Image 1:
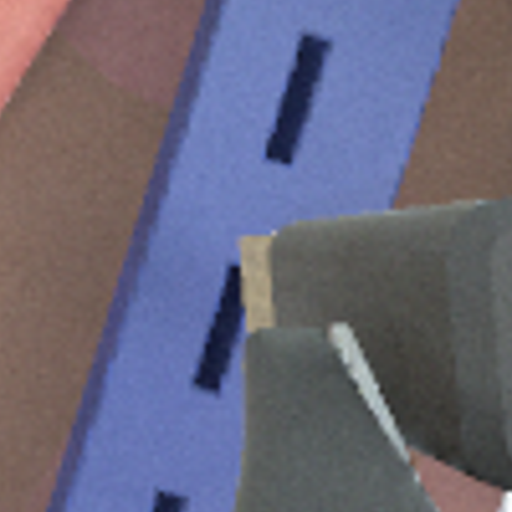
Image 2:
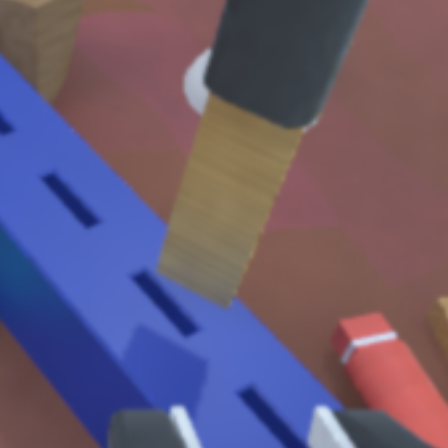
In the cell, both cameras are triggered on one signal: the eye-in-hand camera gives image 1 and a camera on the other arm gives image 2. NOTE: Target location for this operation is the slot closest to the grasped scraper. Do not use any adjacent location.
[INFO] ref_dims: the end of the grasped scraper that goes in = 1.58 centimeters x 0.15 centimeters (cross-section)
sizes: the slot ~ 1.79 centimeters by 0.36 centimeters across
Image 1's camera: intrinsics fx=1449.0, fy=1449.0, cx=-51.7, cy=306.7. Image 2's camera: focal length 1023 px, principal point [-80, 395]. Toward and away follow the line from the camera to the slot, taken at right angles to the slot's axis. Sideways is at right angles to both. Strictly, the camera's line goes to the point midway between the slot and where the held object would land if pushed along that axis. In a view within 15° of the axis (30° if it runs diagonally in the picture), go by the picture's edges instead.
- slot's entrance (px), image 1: [225, 329]
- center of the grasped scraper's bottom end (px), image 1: [246, 295]
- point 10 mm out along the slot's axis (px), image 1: [236, 333]
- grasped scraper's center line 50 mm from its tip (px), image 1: [332, 309]
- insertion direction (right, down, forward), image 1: [0.03, -0.04, 1.00]
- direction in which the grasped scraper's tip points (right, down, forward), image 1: [0.03, -0.04, 1.00]
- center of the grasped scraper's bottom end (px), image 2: [191, 289]
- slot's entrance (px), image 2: [165, 301]
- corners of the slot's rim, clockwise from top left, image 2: [130, 275], [145, 269], [200, 328], [185, 335]
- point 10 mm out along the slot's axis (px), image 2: [176, 267]
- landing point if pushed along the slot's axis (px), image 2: [181, 319]
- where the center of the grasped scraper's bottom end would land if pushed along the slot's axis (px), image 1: [236, 293]

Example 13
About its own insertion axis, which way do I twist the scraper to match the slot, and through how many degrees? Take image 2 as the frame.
Clockwise, through 23 degrees.

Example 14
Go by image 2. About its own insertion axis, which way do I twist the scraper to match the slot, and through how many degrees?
Clockwise, through 23 degrees.

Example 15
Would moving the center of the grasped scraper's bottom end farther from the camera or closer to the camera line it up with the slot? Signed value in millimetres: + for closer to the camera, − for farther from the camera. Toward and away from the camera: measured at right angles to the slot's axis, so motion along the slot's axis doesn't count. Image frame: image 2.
-3.2

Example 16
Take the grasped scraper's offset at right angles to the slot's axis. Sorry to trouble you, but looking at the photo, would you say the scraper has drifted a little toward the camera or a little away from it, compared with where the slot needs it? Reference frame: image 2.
toward

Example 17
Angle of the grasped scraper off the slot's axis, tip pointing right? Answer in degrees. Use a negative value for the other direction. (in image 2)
0

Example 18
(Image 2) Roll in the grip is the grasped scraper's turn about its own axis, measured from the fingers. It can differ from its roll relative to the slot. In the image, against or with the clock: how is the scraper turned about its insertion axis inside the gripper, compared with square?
against the clock

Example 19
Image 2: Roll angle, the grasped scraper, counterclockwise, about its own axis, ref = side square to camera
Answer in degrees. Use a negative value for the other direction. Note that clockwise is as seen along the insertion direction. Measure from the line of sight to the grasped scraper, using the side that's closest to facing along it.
-15

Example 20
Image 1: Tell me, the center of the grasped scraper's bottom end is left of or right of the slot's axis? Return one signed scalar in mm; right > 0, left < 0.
+1.5

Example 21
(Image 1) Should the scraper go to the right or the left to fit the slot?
It should go to the left.

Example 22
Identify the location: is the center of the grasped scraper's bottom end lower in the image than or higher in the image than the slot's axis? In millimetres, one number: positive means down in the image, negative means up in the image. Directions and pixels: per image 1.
-5.0

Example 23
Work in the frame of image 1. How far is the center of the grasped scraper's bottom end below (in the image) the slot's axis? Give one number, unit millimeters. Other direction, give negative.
-5.0
